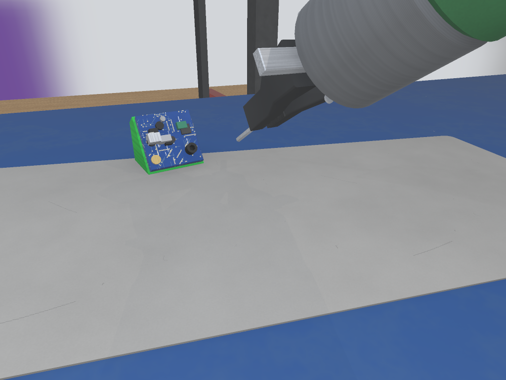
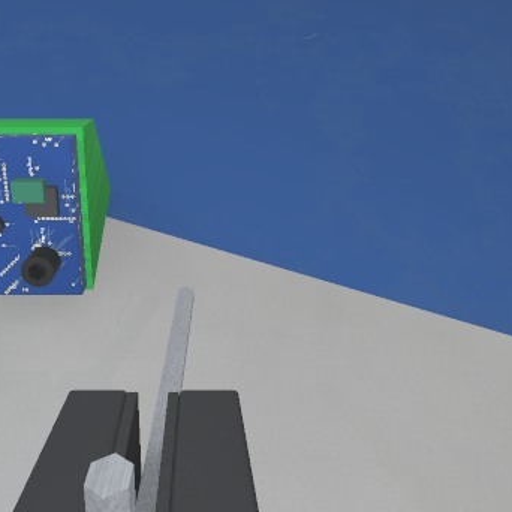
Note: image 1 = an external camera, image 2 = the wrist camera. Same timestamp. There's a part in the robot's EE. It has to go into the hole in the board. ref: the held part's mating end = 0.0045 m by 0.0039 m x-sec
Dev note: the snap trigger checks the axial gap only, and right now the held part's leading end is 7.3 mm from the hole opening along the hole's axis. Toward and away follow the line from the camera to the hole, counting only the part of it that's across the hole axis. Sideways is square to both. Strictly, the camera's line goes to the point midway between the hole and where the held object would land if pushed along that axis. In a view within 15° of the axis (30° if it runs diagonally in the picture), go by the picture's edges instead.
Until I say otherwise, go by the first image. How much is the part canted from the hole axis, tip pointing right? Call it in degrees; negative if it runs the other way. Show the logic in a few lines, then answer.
Tip at (238, 139)
20 mm back along its center line: (247, 132)
If it were straight, that would be at (248, 131)
The difference has a component of 0.9 px left
At about 1.12 px/mm, that's 0.9 / 1.12 = 0.8 mm
Its tail end leans asin(0.8 / 20) = 2° that way, so its tip points right
Answer: 2
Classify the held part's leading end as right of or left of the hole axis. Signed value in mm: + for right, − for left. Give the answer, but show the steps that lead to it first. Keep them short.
Tip at (238, 139), hole at (192, 147)
Gap along the axis ≈ 7.3 mm
Pushed straight in, it lands at (234, 142)
Its miss has a component of 42.7 px right
Scale that way ≈ 1.11 px/mm
Offset = 42.7 / 1.11 = 38.5 mm
Answer: 38.5
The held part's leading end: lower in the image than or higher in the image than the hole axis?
Higher
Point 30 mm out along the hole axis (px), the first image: (204, 136)
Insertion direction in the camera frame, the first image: [-0.47, 0.19, 0.86]
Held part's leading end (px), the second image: (186, 293)
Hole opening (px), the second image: (37, 272)
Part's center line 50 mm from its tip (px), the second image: (157, 469)
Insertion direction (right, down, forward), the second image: [0.00, -0.25, 0.97]
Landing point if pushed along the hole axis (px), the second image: (187, 278)
